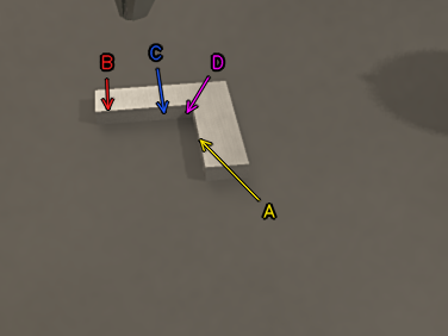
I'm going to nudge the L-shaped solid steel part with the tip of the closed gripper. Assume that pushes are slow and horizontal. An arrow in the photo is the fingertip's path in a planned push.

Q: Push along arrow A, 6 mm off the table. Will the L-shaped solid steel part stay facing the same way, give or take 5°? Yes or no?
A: Yes
